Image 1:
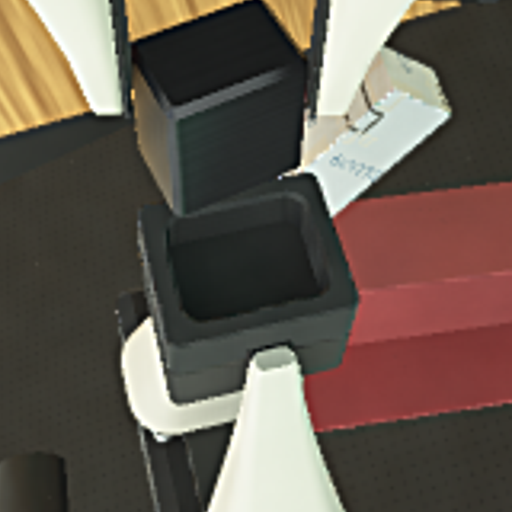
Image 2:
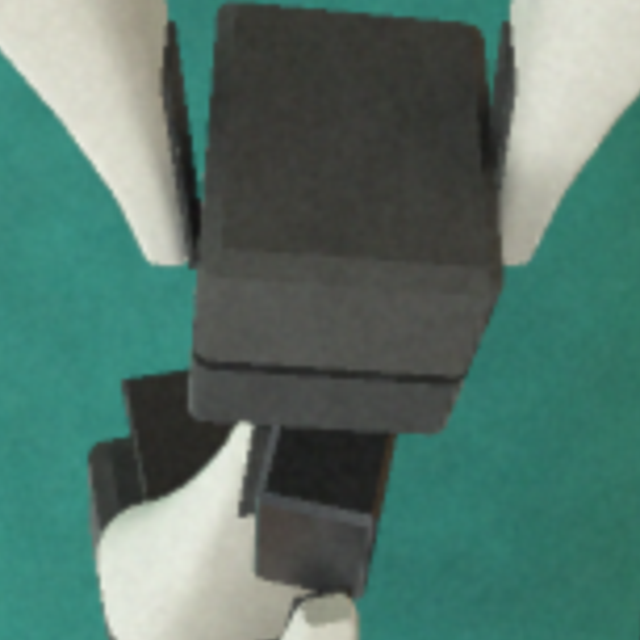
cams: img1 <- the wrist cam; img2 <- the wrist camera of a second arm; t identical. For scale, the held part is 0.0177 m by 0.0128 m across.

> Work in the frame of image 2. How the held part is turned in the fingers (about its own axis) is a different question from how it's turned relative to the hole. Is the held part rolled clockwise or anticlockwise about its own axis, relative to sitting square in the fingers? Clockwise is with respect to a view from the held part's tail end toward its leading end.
anticlockwise
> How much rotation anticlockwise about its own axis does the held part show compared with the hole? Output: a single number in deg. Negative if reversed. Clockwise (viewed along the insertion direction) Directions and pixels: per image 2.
12
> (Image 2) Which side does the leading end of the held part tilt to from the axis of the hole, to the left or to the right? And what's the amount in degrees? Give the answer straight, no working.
left, 4°
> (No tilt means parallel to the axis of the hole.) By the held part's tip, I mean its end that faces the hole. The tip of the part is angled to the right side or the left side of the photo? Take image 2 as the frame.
It is angled to the left side.
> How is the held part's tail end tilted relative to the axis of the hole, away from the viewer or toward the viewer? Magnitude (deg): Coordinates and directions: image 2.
0°
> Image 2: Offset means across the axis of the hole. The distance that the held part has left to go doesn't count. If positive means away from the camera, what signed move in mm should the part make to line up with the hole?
+2.4 mm
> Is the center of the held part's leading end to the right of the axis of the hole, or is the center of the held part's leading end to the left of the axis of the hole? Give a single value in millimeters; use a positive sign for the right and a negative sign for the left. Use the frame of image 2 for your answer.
4.5
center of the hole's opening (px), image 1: (246, 254)
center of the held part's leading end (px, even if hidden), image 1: (219, 158)
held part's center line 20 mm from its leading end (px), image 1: (217, 55)
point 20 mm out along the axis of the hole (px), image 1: (252, 181)
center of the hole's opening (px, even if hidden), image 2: (319, 294)
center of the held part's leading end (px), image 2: (333, 433)
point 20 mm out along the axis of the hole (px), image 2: (296, 399)
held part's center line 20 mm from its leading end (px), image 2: (323, 516)
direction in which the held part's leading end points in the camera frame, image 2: [0.06, -0.59, -0.80]
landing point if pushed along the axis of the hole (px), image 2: (362, 328)
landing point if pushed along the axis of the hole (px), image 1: (216, 234)
